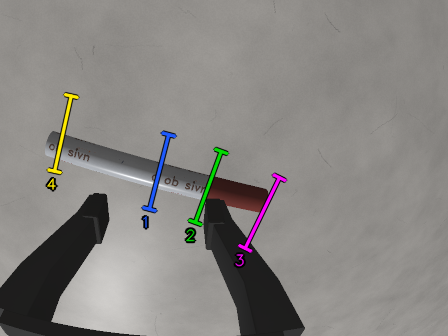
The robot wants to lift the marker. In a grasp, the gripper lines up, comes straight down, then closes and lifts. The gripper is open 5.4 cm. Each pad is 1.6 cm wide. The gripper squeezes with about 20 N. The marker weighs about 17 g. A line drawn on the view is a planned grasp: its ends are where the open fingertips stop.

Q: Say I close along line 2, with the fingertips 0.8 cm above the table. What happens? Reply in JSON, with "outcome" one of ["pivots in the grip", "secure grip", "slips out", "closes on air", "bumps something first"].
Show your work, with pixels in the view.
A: Open fingertips: (195, 222) and (221, 151)
Way in: clear.
The fingers overlap it by 0.8 cm from their tips.
Width at the pads: 1.6 cm
Once gripped, the pads press on it about 5° from head-on.
Weight: about 17 g
Center of mass: (158, 175), 3.1 cm horizontally from the middle of where it's gripped
The pads can hold that.
Answer: {"outcome": "secure grip"}
